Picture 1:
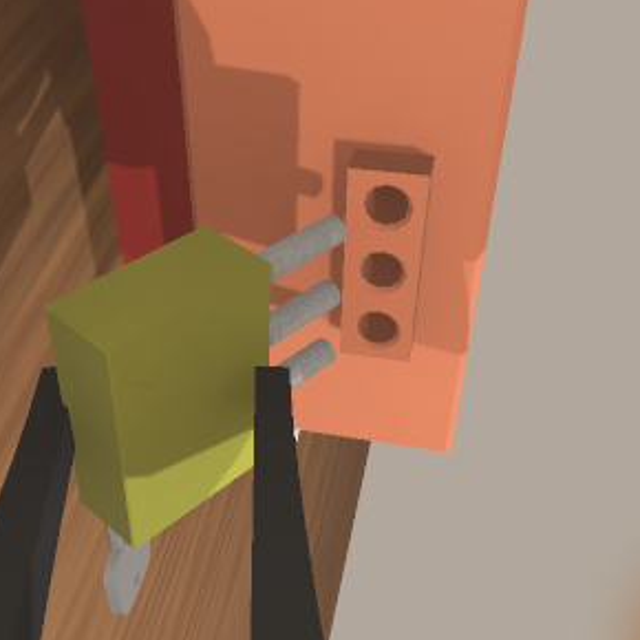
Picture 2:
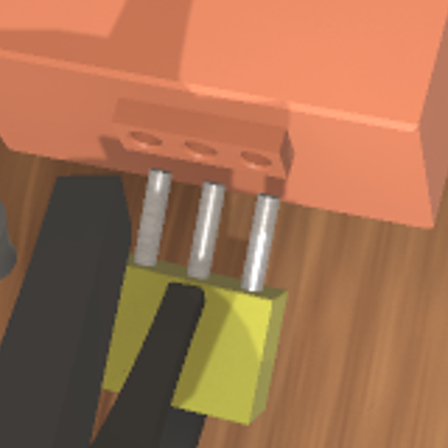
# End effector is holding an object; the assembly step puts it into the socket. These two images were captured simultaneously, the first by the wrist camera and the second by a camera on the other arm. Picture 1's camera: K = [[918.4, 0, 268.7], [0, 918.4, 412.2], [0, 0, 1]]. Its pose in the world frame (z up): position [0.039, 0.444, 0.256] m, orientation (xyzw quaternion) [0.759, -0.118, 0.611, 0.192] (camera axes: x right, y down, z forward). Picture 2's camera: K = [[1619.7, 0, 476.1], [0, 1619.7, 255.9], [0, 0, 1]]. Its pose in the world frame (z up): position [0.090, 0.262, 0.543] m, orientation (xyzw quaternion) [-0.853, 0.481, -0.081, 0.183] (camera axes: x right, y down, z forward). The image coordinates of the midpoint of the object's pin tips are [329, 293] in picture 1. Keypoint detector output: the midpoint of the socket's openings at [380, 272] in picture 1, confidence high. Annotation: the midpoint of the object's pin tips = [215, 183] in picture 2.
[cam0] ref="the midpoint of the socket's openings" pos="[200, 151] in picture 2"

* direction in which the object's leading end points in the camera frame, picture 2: [0.21, -0.96, -0.17]
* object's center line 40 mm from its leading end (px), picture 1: [137, 409]
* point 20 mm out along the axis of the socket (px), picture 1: [360, 351]

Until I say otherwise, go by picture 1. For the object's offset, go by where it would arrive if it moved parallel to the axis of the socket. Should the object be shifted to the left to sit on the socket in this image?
No

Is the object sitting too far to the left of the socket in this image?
Yes
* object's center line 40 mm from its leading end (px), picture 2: [181, 363]
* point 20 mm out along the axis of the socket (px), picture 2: [172, 237]
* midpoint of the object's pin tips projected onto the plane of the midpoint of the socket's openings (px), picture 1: [333, 280]

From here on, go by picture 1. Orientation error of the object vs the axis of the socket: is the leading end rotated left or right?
right

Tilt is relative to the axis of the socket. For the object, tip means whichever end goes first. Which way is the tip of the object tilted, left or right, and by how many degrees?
Right, 31.4 degrees

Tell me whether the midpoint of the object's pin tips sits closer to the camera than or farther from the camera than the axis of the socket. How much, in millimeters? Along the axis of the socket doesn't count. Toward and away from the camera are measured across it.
farther, 4.1 mm

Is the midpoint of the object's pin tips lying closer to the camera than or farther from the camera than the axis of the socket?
farther
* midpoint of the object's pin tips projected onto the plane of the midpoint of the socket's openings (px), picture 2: [219, 169]

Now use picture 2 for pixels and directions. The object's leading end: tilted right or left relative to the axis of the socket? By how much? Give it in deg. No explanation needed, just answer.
left, 7.0°

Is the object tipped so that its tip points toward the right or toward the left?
Its tip points toward the left.
